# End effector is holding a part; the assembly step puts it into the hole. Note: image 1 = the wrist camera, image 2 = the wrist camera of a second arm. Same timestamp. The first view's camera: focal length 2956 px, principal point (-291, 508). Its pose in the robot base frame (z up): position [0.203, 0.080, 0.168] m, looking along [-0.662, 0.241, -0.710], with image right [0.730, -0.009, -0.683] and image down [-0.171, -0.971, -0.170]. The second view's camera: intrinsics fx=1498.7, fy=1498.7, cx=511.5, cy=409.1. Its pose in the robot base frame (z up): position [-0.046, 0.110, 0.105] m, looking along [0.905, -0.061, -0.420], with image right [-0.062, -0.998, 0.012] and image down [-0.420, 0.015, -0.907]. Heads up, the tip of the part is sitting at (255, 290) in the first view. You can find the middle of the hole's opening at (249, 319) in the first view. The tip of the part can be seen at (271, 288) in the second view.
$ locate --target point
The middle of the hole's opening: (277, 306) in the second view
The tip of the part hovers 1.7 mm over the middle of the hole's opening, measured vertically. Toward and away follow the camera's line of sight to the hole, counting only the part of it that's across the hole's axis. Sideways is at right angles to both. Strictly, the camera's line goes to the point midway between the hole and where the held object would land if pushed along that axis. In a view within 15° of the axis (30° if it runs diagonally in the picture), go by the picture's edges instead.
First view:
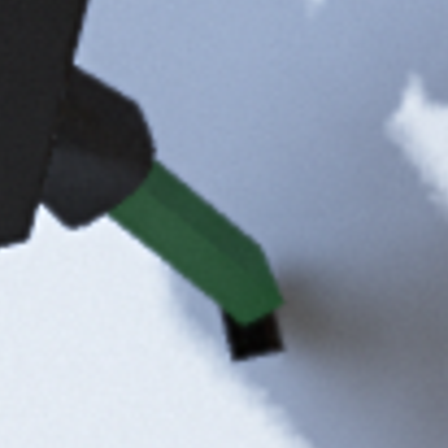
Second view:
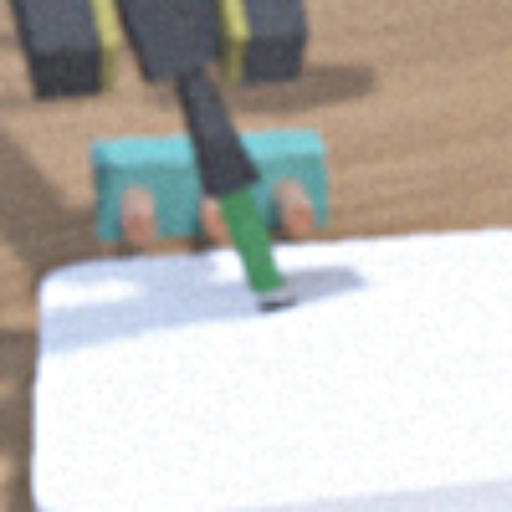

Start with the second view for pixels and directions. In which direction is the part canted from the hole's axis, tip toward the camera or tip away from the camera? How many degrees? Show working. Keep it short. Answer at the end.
If it were straight, the part would be seen about 70° from end-on
It's seen about 70° from end-on
Its back end leans 70 - 70 = 0°
=> 0°
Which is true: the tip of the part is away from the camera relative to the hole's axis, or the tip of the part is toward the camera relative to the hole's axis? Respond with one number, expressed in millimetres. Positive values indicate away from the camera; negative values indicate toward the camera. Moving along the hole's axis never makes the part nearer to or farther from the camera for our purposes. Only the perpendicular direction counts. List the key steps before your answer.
The second view: tip at (271, 288), hole at (277, 306)
The first view: tip at (255, 290), hole at (249, 319)
Let g be the gap along the axis, d the offset away from the second view's camera, and s the offset to the right in the second view
s ≈ -0.7 mm
In the second view it looks 2.2 mm out along the axis: 0.93 g + 0.35 d = 2.2
In the first view it looks 0.2 mm out along the axis: 0.59 g - 0.65 d - 0.48 s = 0.2
Solving: g = 1.7 mm, d = 1.8 mm
=> 1.8
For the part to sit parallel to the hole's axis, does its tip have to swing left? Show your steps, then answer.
Tip at (271, 288)
30 mm back along its center line: (179, 47)
If it were straight, that would be at (256, 34)
The difference has a component of 77.5 px left
At about 9.19 px/mm, that's 77.5 / 9.19 = 8.4 mm
Its back end leans asin(8.4 / 30) = 16° that way, so its tip points right
=> yes
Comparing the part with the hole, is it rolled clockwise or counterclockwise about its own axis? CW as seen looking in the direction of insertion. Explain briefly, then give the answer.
Across its tip, its midline runs from (254, 296) to (287, 281)
Matched to the hole, that would run from (253, 294) to (288, 282)
So it's rolled about 14° counterclockwise
=> counterclockwise
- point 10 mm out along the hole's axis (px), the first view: (138, 276)
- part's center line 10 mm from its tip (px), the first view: (139, 196)
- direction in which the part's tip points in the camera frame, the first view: [0.69, 0.43, 0.59]
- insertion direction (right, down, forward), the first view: [0.68, 0.17, 0.71]
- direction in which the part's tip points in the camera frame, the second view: [0.26, 0.85, 0.46]
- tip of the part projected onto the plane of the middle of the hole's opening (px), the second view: (271, 301)
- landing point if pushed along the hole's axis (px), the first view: (273, 297)
